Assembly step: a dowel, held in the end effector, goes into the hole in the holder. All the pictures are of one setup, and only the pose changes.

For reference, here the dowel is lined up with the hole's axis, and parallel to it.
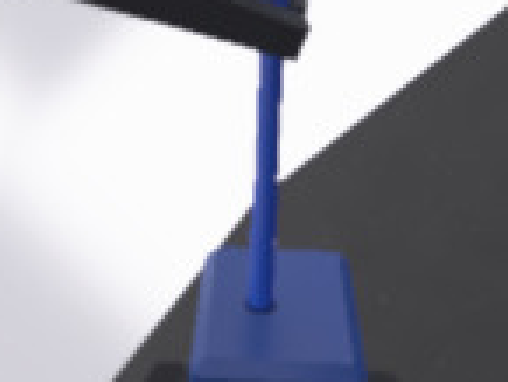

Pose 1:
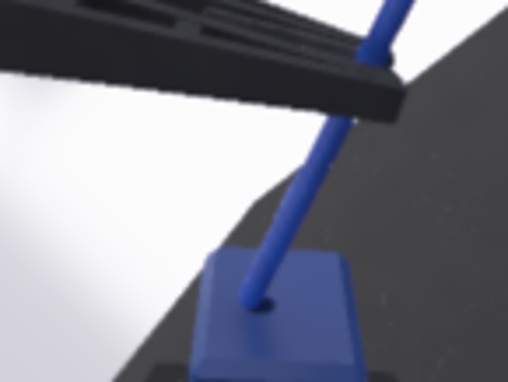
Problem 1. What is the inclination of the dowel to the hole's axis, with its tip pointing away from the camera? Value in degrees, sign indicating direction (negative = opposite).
13
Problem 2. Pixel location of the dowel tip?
(248, 298)
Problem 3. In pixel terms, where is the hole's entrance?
(260, 304)
